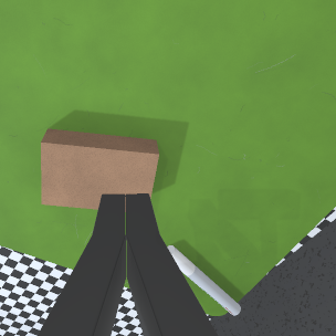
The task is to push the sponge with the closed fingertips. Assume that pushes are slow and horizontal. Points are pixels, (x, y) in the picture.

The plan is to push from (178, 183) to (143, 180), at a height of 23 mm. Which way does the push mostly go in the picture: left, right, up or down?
left

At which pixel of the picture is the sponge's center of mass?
(98, 172)

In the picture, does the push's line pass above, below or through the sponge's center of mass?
Through it

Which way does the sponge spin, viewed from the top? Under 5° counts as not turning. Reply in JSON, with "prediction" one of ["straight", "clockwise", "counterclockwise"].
{"prediction": "straight"}
